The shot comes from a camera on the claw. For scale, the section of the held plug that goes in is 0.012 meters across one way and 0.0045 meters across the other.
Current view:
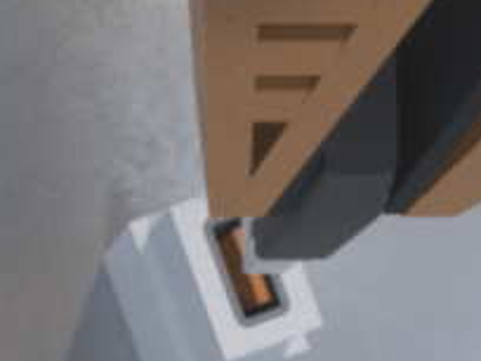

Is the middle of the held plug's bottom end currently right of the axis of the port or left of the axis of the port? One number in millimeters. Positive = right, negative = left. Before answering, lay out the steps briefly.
Tip at (264, 215), port at (246, 266)
Gap along the axis ≈ 24.0 mm
Pushed straight in, it lands at (205, 263)
Its miss has a component of 40.5 px left
Scale that way ≈ 8.25 px/mm
Offset = 40.5 / 8.25 = 4.9 mm
Answer: -4.9
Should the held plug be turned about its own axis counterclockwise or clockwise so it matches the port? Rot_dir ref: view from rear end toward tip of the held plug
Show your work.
Across its tip, its midline runs from (241, 216) to (286, 215)
Matched to the port, that would run from (243, 223) to (285, 207)
So it's rolled about 20° clockwise
Answer: Counterclockwise
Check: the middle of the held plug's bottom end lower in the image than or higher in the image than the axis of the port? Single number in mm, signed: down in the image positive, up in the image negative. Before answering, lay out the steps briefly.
Tip at (264, 215), port at (246, 266)
Gap along the axis ≈ 24.0 mm
Pushed straight in, it lands at (205, 263)
Its miss has a component of 3.3 px up in the image
Scale that way ≈ 8.14 px/mm
Offset = 3.3 / 8.14 = 0.4 mm
Answer: -0.4
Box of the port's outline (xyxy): [210, 212, 282, 320]
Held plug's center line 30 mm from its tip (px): (347, 119)
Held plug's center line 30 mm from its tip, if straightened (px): (379, 122)
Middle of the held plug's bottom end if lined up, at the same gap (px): (312, 219)
